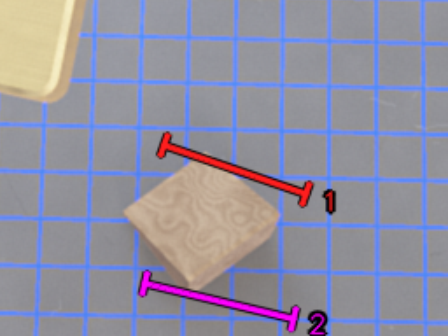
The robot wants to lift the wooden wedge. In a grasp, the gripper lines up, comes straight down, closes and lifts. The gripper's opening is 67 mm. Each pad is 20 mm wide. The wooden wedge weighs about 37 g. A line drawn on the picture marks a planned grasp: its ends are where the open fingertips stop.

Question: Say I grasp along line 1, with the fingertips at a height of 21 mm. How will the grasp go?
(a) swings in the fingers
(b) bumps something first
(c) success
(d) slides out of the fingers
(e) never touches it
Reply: d
